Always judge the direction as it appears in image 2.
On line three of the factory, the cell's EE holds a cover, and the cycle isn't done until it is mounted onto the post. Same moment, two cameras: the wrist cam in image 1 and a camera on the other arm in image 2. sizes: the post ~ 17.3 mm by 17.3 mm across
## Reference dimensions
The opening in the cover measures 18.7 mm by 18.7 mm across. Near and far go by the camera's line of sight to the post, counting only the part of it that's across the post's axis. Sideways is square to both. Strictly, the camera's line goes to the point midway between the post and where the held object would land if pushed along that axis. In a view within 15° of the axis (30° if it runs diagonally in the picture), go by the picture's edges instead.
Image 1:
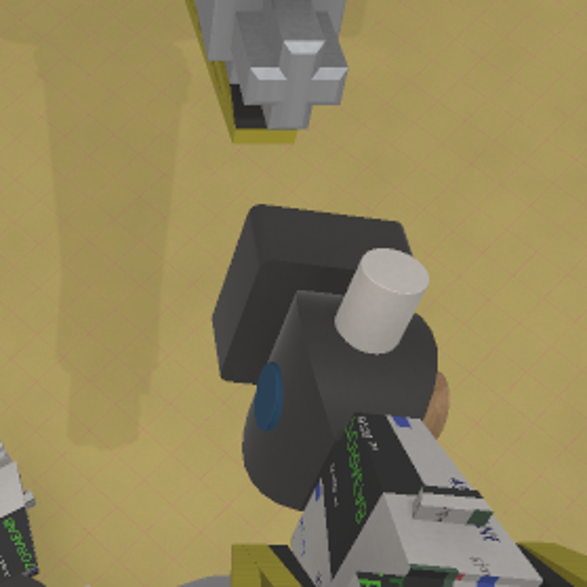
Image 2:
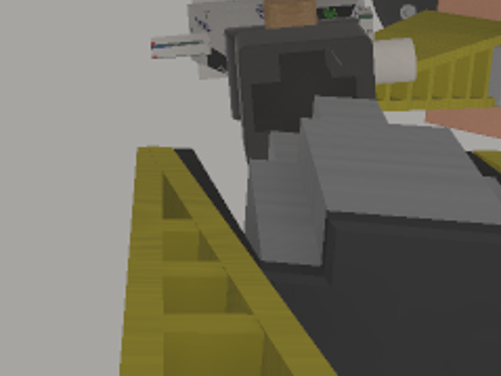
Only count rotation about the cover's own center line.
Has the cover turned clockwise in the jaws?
No
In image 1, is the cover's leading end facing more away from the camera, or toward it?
Away
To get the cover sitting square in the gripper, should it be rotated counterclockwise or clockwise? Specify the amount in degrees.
Clockwise, 8°
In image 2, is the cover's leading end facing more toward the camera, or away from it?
Toward
